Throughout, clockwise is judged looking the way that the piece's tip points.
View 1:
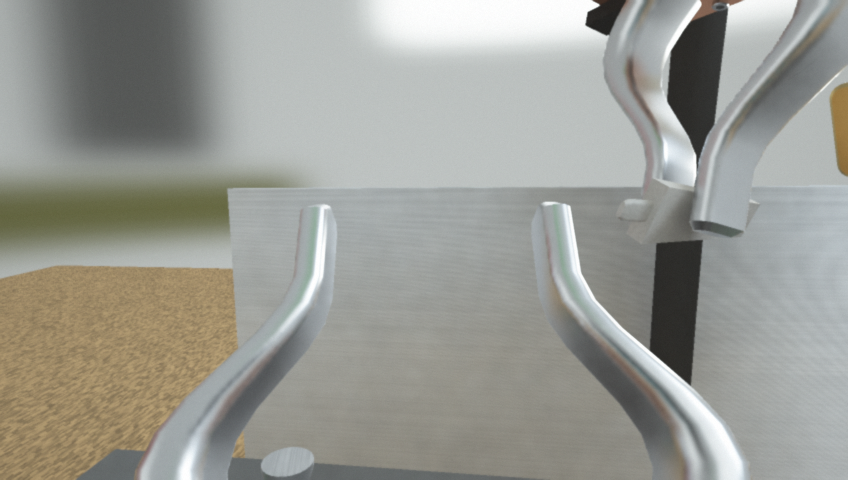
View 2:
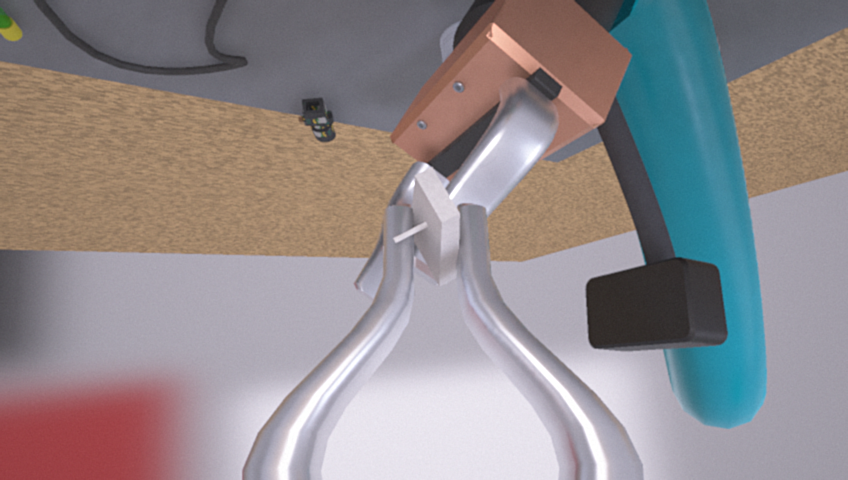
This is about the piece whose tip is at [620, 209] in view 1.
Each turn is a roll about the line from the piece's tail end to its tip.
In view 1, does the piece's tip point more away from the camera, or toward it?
toward
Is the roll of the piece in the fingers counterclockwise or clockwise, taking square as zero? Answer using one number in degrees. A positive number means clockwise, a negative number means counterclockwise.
-27
